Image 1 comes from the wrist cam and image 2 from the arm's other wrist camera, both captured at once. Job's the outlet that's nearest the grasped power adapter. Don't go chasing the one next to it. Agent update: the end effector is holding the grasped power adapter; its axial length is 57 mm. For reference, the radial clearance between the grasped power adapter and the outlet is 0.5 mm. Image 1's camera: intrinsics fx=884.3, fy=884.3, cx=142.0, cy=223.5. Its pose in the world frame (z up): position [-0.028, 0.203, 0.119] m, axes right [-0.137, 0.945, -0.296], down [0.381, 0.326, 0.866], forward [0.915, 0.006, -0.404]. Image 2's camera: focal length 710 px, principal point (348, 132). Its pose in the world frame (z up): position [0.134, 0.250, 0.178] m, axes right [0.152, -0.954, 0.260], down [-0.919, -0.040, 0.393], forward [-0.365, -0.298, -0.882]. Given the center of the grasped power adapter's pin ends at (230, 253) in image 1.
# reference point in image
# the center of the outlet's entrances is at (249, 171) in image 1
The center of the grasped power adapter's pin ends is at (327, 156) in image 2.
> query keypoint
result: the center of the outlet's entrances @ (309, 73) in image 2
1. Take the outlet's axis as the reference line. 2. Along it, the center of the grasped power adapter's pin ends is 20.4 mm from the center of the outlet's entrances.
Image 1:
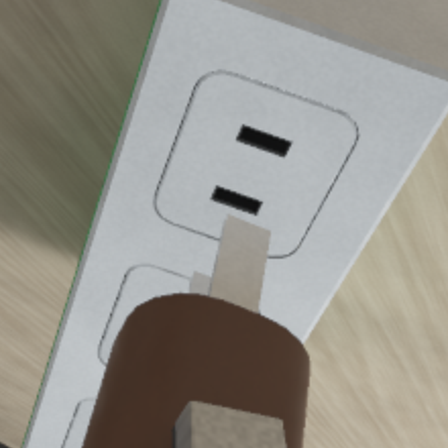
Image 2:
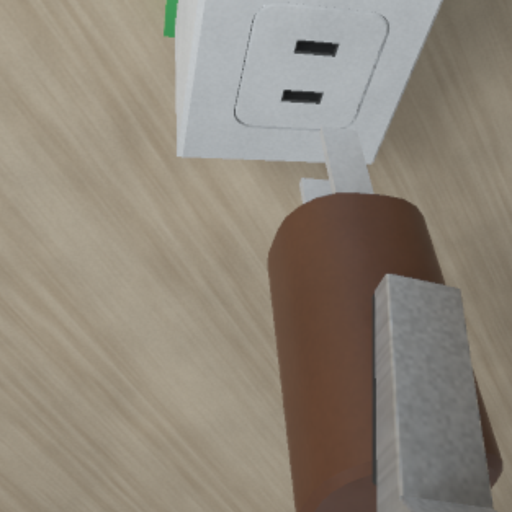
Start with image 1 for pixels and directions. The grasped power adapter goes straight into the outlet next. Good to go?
No. Tilt the grasped power adapter's back end 3.4 degrees to the near side, pivoting on its leading end. Roll it 3.8 degrees counterclockwise, as seen from its back end. Shift the grasped power adapter 0.9 mm to the far side. Then push it straight in.
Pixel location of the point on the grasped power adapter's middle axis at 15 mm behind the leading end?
(213, 336)
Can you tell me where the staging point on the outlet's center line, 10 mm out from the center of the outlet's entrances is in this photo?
(241, 211)
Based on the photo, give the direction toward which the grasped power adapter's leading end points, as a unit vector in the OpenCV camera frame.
[0.21, -0.68, 0.70]
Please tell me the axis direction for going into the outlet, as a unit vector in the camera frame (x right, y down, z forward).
[0.21, -0.64, 0.74]
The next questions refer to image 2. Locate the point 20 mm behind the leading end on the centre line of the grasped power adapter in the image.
(346, 248)
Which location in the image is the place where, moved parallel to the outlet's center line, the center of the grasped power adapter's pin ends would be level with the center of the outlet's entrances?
(311, 76)
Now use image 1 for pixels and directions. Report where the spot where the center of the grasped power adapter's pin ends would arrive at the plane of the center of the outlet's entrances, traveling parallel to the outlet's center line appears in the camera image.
(247, 166)
